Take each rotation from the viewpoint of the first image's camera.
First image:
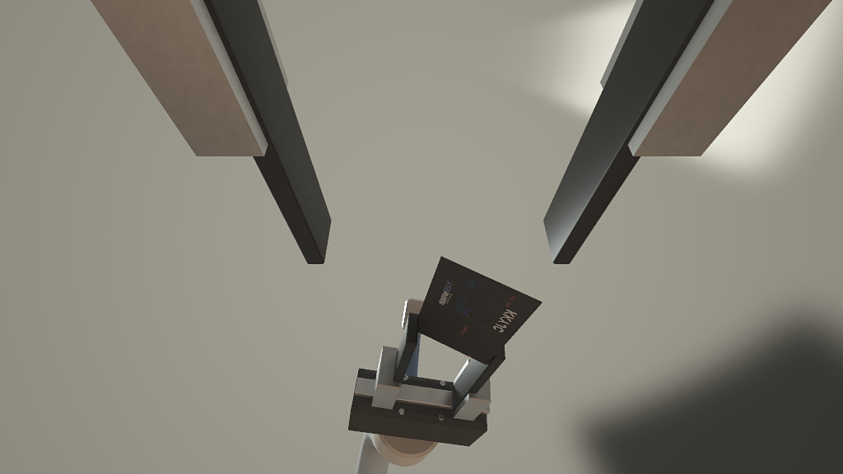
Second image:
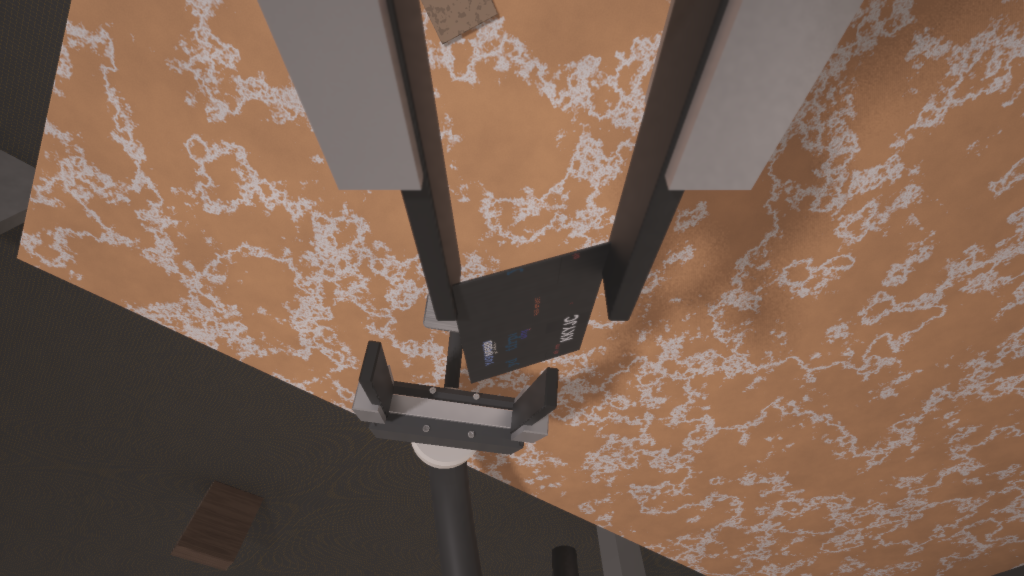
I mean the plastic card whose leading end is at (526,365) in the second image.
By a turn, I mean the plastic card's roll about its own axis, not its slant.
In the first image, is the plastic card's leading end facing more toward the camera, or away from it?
toward

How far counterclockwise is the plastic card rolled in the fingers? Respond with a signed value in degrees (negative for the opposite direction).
-18
